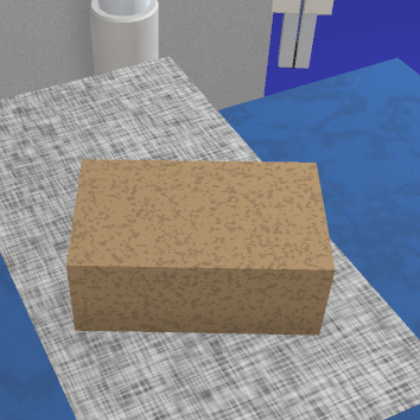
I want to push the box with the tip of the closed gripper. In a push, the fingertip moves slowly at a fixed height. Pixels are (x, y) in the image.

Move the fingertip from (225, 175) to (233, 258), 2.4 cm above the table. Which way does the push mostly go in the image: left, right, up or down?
down

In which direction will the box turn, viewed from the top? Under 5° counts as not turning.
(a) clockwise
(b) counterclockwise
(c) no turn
a
